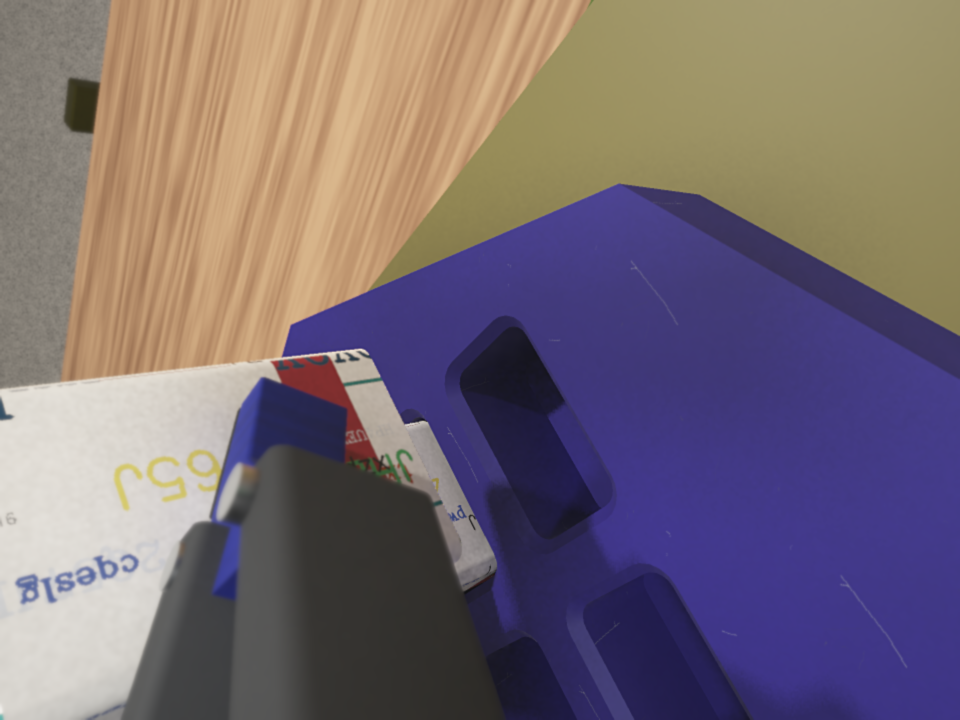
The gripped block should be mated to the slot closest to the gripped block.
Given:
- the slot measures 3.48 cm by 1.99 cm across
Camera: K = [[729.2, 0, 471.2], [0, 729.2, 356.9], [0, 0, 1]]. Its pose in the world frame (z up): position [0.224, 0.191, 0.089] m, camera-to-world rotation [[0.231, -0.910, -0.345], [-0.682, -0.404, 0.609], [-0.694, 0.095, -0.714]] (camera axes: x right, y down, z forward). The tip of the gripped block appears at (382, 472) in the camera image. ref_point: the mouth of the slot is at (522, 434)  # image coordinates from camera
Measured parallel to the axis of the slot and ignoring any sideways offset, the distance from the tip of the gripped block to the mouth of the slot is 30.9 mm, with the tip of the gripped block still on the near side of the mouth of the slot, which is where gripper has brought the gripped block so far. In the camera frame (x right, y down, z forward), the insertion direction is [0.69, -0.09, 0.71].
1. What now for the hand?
It's lined up and straight, so push it straight in.

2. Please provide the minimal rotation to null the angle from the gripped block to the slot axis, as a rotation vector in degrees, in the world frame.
[0, 0, 0]

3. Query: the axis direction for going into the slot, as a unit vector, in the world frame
[0.00, 0.00, -1.00]

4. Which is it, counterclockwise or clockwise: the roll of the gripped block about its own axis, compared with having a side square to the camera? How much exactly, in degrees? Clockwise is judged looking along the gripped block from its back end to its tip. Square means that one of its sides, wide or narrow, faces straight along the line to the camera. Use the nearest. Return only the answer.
18 degrees counterclockwise

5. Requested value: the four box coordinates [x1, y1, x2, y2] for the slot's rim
[446, 319, 613, 549]

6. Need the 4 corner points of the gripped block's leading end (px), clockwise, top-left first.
(365, 341), (470, 553), (399, 601), (311, 406)

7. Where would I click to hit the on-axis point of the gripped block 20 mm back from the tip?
(255, 506)

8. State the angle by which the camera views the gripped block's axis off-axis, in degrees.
53

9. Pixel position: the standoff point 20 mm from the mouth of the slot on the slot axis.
(438, 456)

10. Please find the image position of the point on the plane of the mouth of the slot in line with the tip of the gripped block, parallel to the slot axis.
(522, 434)
